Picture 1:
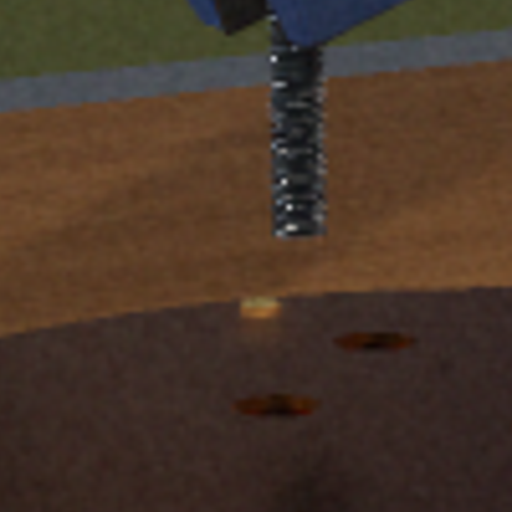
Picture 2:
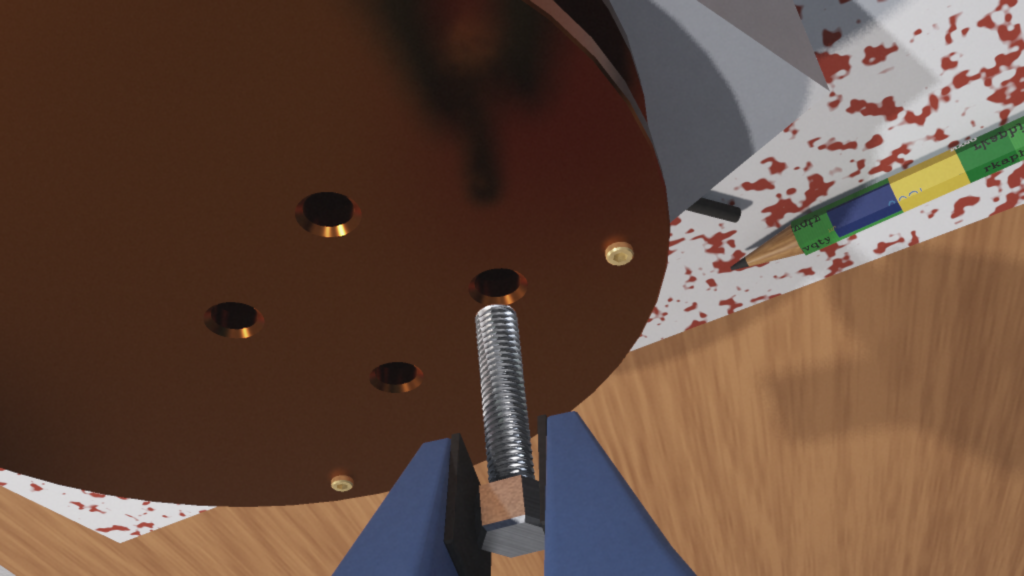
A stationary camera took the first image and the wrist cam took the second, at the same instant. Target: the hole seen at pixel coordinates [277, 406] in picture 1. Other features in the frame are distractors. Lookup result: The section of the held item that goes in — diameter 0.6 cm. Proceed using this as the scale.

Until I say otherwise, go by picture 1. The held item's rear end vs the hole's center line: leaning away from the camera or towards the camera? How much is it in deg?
0°
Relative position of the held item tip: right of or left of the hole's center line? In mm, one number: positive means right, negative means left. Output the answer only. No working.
+2.4
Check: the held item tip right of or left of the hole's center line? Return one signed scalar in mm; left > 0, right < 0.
-2.4
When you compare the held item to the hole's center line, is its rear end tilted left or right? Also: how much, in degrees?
0°
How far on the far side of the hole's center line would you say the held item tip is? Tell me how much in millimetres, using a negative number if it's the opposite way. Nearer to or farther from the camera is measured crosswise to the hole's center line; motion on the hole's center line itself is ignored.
+24.4
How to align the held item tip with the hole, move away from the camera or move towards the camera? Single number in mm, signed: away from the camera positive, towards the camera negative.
-24.4
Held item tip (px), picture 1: [298, 236]
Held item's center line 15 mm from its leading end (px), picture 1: [296, 91]
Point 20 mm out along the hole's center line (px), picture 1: [273, 203]
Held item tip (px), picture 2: [496, 315]
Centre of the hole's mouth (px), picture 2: [328, 214]
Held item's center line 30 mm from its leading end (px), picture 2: [514, 509]
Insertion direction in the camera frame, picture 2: [-0.08, -0.77, 0.64]
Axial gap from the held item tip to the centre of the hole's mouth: 12.0 mm
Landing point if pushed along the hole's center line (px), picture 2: [490, 251]
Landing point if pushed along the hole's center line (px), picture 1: [300, 350]
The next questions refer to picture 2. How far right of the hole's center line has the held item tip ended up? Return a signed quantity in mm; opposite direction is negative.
+23.0
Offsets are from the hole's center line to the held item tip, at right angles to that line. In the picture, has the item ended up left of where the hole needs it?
No
